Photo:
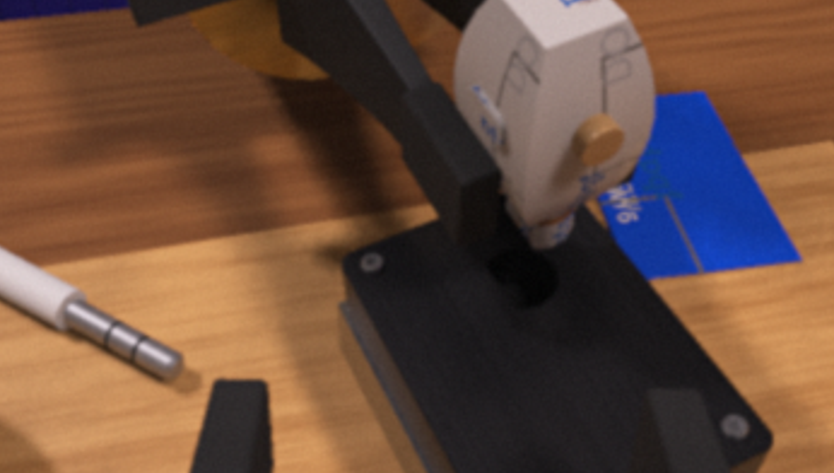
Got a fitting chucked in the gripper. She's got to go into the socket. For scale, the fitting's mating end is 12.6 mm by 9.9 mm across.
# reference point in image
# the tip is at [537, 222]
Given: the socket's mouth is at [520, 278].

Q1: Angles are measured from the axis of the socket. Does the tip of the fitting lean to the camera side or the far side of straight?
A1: It leans to the far side, by 4°.
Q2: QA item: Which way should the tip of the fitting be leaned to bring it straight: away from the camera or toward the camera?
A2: The tip should be leaned 4° toward the camera.
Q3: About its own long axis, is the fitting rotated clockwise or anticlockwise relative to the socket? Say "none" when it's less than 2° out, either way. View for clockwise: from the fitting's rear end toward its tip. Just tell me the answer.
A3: none
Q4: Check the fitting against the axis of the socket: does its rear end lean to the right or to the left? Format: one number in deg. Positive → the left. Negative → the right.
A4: 0
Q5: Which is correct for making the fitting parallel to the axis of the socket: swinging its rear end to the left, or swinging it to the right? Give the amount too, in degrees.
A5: 0°
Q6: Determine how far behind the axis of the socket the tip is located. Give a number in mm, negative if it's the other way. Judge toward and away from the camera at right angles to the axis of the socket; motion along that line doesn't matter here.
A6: 5.6
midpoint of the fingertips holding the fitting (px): [554, 183]
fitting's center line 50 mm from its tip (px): [560, 7]
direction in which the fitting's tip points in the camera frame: [0.06, 0.59, 0.81]
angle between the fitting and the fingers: 89°
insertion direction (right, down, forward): [0.06, 0.64, 0.77]
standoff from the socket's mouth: 9.9 mm
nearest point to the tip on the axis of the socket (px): [523, 244]
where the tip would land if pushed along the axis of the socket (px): [533, 256]
